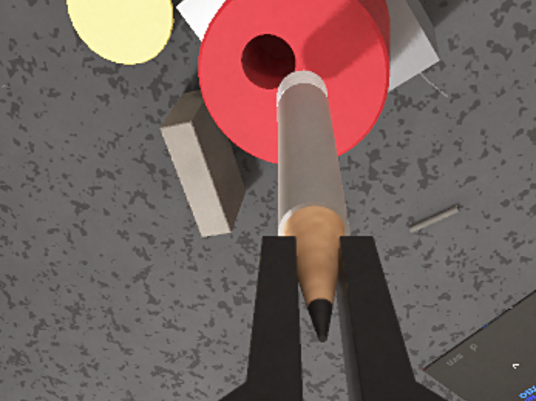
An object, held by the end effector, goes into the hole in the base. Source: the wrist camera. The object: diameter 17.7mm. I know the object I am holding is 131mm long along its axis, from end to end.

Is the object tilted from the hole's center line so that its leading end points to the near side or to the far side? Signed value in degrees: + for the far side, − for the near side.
3

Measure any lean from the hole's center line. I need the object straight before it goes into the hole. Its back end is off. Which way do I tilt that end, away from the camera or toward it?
Away from the camera.

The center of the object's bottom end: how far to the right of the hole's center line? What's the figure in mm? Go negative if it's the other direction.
15.6

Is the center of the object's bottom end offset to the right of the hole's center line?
Yes

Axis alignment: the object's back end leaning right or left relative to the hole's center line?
Right

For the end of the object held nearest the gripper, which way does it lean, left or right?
right

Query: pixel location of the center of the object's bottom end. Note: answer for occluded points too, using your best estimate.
(302, 94)

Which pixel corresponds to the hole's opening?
(268, 62)

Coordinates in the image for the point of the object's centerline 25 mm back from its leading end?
(304, 122)

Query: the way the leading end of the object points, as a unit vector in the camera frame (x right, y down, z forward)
[0.00, -0.61, 0.80]

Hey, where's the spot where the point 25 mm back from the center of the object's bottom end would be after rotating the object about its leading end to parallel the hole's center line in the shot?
(293, 122)

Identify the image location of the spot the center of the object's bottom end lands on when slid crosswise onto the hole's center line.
(260, 80)

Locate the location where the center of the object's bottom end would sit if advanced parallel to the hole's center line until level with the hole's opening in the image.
(307, 75)
